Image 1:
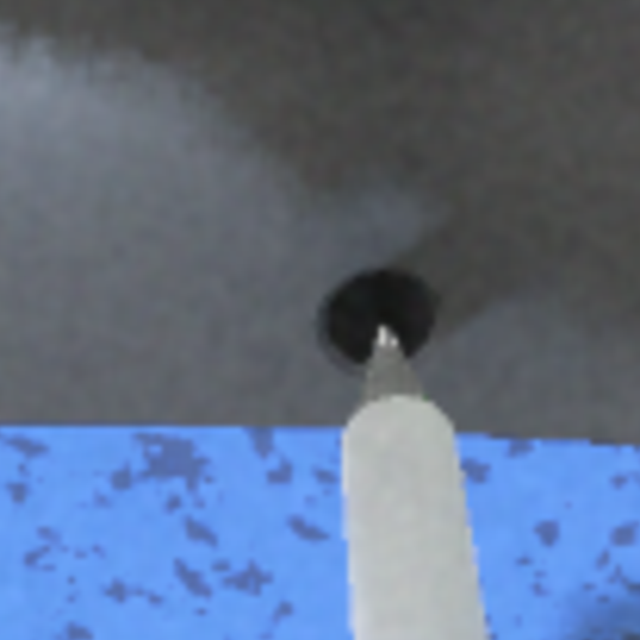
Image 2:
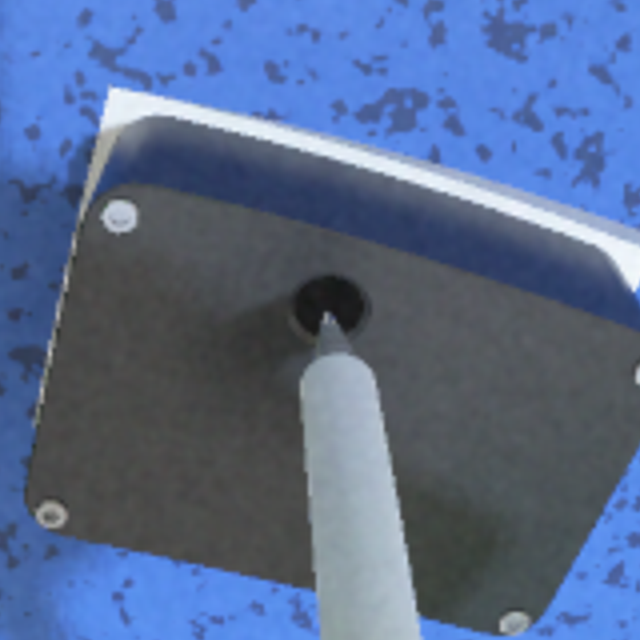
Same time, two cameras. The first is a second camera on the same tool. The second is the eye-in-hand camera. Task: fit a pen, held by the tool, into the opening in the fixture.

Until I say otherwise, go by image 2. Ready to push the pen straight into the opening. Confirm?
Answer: Yes. It's lined up and straight, so push it straight in.
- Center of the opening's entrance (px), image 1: (380,324)
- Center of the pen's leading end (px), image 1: (384,332)
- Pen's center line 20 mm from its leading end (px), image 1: (396,429)
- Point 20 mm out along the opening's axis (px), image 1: (397,420)
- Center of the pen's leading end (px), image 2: (327,315)
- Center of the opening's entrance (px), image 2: (329,310)
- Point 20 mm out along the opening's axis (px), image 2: (334,369)
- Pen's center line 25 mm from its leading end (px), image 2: (338,393)
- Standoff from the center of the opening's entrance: 1.8 mm
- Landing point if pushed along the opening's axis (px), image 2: (327,310)
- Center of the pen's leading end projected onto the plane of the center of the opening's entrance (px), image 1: (383,324)
